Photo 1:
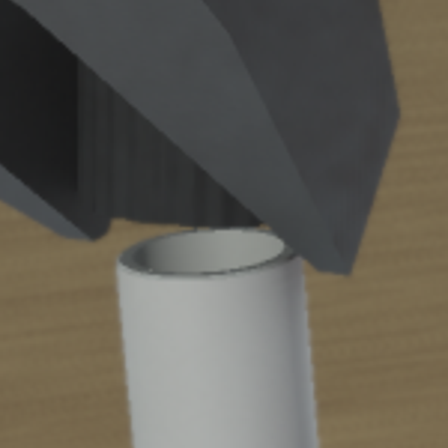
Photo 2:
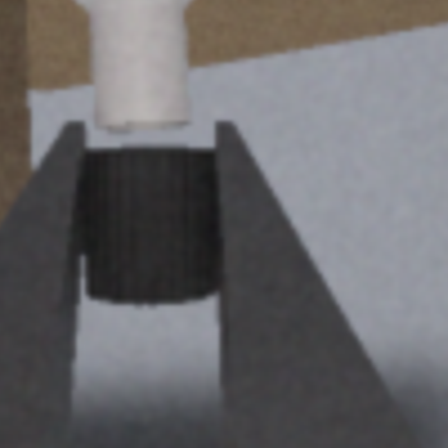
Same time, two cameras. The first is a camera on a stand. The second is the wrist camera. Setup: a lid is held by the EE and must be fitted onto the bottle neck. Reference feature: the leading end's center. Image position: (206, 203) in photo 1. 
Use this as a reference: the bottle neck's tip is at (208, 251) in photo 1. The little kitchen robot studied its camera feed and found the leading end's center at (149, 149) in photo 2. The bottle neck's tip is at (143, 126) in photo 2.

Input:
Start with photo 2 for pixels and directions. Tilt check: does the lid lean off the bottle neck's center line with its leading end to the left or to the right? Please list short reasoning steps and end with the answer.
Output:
Leading end at (149, 149)
20 mm back along its center line: (150, 282)
If it were straight, that would be at (157, 284)
The difference has a component of 6.8 px to the left
At about 6.84 px/mm, that's 6.8 / 6.84 = 1.0 mm
Its rear end leans asin(1.0 / 20) = 3° that way, so its leading end points to the right
Answer: Right
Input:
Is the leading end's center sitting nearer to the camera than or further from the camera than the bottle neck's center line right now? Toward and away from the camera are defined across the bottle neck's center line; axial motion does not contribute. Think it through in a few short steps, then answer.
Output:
Photo 2: leading end at (149, 149), bottle neck at (143, 126)
Photo 1: leading end at (206, 203), bottle neck at (208, 251)
Let g be the gap along the axis, d the offset away from photo 2's camera, and s the offset to the right in photo 2
s ≈ 0.7 mm
In photo 2 it looks 3.4 mm out along the axis: 1.0 g + 0.08 d = 3.4
In photo 1 it looks 0.2 mm across the axis (right is positive): 0.51 d - 0.86 s = 0.2
Solving: g = 3.3 mm, d = 1.6 mm
Answer: Further
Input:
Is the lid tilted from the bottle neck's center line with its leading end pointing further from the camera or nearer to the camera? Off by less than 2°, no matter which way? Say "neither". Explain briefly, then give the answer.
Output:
If it were straight, the lid would be seen about 87° from end-on
It's seen about 93° from end-on
Its rear end leans 93 - 87 = 6° further from the camera, so its leading end points nearer to the camera
Answer: Nearer
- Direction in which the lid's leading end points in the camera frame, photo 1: [-0.04, 0.96, 0.26]
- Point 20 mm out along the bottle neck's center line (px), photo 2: (150, 263)
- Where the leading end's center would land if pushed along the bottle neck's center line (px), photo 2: (148, 127)
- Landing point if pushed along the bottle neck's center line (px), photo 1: (210, 245)
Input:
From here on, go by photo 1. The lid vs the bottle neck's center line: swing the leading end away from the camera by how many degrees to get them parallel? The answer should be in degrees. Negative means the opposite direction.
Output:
4
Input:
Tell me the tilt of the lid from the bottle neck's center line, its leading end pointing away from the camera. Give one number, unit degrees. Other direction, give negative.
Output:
-4
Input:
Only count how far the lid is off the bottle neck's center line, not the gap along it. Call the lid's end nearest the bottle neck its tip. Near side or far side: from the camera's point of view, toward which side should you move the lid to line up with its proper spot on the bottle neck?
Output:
Near side
